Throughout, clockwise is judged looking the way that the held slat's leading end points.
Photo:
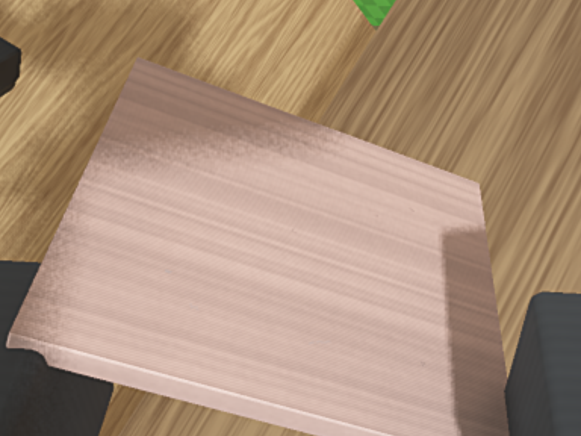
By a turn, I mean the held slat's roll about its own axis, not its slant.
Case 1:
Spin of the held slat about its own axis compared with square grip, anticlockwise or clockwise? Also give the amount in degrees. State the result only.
Clockwise, 22°
